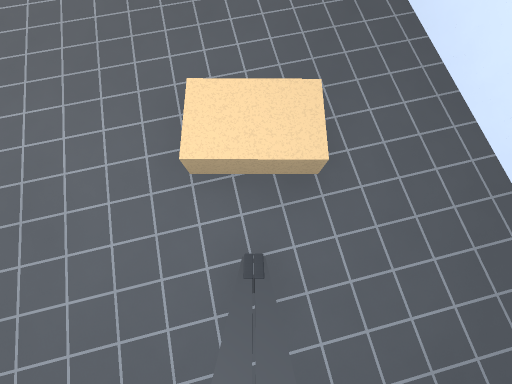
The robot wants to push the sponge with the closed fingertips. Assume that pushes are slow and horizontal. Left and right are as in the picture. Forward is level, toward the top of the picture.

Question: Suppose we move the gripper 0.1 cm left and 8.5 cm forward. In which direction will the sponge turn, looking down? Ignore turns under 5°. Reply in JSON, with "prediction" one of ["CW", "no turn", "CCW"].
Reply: {"prediction": "no turn"}
